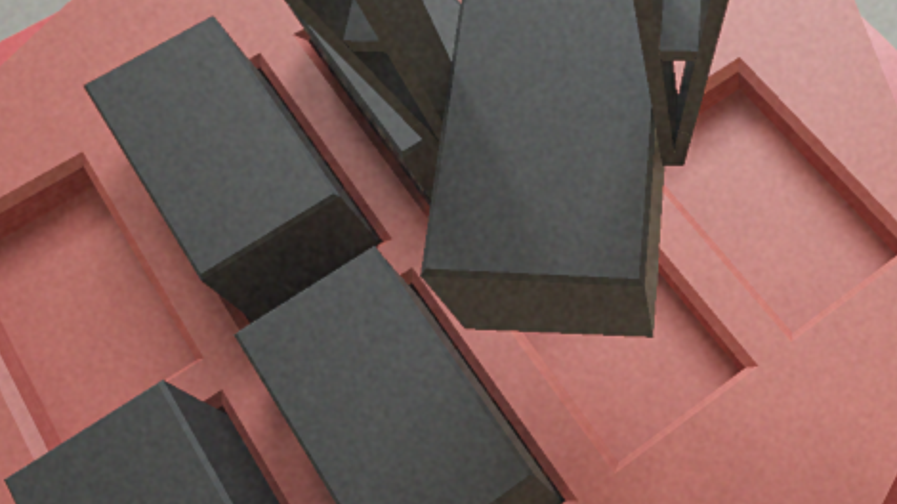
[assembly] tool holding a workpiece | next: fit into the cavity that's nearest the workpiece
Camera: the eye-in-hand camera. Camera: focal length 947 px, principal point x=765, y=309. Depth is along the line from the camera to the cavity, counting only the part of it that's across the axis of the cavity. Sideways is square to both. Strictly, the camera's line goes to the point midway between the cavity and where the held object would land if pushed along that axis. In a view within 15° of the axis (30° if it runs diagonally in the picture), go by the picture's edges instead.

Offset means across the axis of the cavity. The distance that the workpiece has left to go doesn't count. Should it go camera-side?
Yes.
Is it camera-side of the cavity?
No.
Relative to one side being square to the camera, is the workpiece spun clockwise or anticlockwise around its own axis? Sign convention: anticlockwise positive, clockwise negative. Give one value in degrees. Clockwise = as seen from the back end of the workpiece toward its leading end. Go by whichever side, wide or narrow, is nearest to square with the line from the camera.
-19
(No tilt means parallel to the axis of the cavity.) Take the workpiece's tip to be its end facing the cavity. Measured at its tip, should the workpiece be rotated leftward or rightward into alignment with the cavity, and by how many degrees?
Rightward, 2°
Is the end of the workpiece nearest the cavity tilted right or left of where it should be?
left
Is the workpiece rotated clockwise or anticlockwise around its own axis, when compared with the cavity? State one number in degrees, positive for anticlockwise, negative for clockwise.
-40
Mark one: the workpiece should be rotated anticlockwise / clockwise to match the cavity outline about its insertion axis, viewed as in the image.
anticlockwise
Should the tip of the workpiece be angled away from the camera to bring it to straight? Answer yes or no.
no
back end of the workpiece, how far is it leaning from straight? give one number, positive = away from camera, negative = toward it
-7°
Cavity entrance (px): x=598, y=303
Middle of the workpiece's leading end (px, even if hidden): x=576, y=171
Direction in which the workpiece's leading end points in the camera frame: [-0.07, 0.30, 0.95]
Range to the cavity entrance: 15.3 cm
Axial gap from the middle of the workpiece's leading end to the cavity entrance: 32.6 mm
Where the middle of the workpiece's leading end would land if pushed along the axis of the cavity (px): x=615, y=278
